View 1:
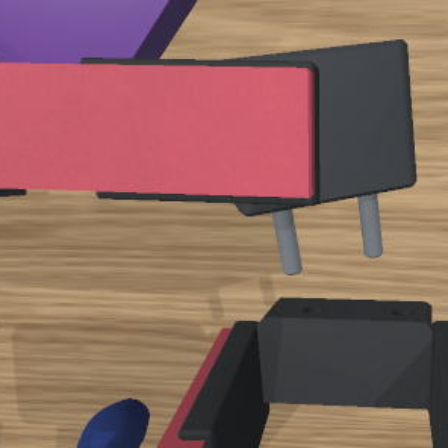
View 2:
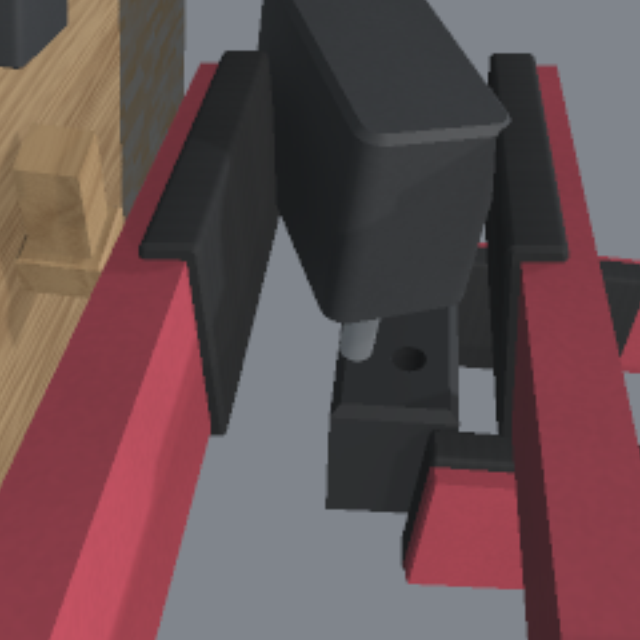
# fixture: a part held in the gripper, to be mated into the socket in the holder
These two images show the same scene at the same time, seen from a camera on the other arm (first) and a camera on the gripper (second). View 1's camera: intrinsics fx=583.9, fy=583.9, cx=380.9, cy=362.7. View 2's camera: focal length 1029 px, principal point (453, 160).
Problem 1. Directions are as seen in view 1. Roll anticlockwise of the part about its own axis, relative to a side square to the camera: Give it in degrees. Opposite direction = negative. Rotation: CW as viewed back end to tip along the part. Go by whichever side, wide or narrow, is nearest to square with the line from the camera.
12.9
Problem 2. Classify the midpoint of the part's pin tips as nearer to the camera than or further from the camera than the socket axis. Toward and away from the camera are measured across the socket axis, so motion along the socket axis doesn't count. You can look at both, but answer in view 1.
further
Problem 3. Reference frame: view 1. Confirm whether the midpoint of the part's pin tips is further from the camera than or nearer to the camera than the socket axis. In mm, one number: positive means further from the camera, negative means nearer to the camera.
12
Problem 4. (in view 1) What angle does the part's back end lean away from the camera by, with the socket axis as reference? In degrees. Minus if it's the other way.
-5.5
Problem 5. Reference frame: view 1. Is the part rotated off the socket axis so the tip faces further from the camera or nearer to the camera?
further
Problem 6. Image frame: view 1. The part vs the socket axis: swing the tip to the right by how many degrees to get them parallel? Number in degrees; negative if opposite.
-6.5
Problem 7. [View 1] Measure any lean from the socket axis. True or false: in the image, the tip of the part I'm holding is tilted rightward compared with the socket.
True
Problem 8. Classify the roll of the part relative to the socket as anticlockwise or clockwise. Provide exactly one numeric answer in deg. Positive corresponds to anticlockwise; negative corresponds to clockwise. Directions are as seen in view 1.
23.8
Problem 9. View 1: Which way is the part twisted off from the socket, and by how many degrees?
Counterclockwise, 23.8°
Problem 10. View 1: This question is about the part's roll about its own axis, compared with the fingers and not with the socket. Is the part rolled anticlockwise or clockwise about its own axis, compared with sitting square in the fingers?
anticlockwise
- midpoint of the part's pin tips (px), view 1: (334, 263)
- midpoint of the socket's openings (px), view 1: (358, 311)
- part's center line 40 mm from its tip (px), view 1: (305, 65)
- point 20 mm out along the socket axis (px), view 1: (357, 215)
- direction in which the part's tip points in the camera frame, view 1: [0.10, 0.87, 0.48]
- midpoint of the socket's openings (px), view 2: (411, 314)
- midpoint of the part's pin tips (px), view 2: (332, 298)
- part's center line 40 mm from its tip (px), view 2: (379, 53)
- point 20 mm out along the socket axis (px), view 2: (421, 201)
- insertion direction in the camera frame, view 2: [-0.09, 0.85, 0.52]
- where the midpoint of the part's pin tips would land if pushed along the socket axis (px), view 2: (331, 339)
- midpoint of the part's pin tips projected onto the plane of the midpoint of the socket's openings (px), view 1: (335, 295)
